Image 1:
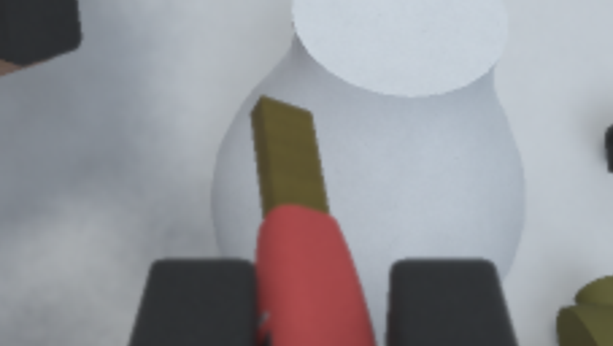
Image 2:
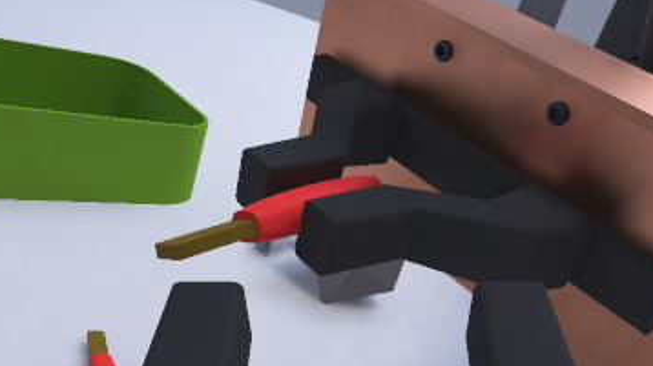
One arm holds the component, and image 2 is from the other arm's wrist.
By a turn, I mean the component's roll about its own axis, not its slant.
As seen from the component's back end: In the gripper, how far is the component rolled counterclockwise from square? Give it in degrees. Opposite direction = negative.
-29

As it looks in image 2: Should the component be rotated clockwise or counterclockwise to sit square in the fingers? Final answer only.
clockwise

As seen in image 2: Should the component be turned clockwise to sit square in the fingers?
yes

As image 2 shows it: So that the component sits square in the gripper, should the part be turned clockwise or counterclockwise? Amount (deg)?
clockwise, 29°
